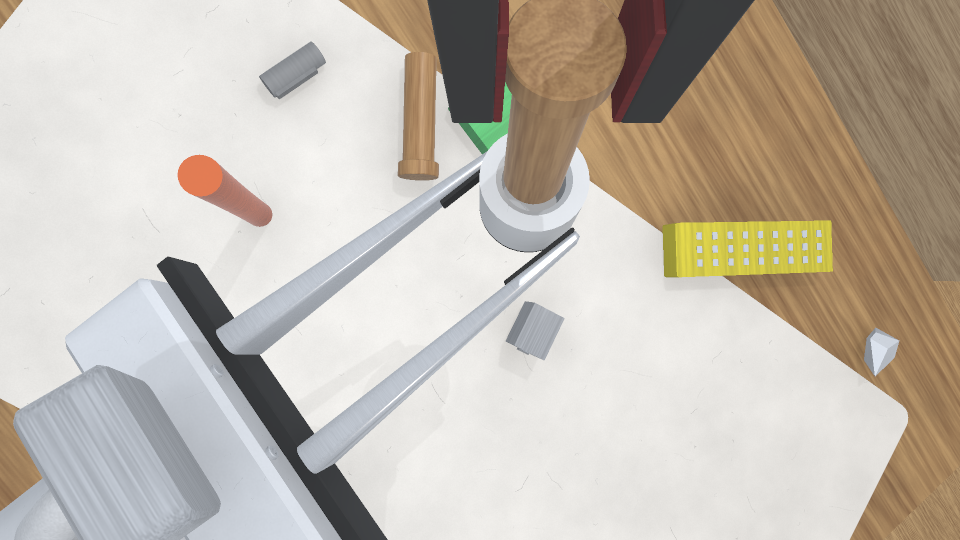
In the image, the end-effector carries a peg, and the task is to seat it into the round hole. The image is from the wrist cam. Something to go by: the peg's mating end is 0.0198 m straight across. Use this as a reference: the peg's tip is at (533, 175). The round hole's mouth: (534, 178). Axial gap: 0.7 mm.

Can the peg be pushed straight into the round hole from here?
Yes. It's lined up and straight, so slide it straight in.

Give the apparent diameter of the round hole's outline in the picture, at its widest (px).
65

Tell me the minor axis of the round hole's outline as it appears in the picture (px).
61

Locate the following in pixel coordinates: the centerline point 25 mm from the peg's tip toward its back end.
(540, 144)

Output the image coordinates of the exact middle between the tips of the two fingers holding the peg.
(555, 82)

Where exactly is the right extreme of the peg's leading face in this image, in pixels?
(562, 182)

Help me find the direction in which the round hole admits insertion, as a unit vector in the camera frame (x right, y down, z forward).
[0.00, 0.21, 0.98]

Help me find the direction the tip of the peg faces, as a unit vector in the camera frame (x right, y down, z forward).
[0.00, 0.21, 0.98]

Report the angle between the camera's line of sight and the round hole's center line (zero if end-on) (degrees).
21.5

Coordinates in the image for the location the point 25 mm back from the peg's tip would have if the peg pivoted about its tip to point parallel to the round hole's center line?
(540, 144)

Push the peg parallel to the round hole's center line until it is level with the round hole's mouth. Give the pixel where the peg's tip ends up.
(533, 176)

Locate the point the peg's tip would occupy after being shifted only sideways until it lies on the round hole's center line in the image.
(534, 177)
